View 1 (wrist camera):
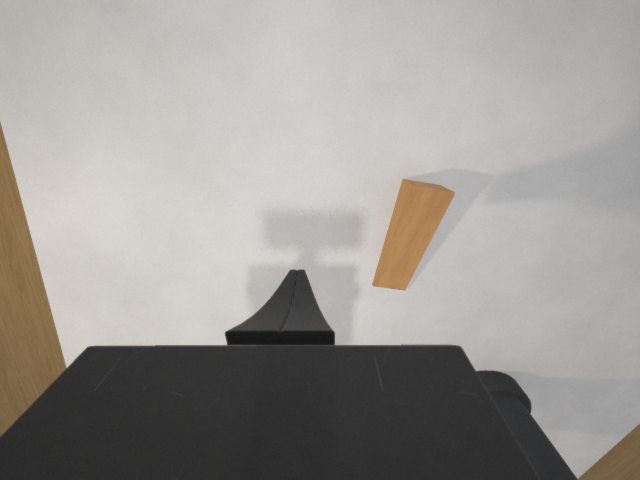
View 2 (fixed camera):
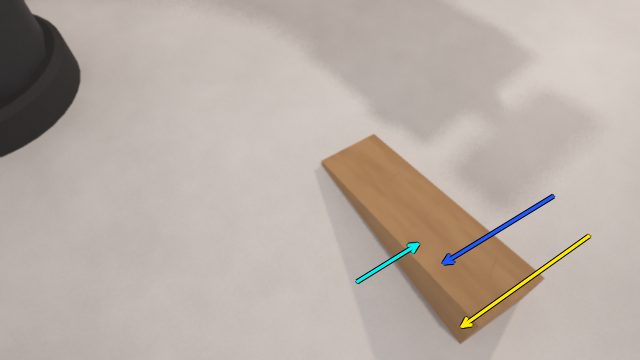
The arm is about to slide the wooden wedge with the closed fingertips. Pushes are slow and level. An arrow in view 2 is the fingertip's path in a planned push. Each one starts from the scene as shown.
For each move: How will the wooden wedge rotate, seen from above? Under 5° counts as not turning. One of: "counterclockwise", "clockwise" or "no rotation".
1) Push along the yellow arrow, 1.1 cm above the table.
clockwise
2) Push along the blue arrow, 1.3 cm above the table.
clockwise
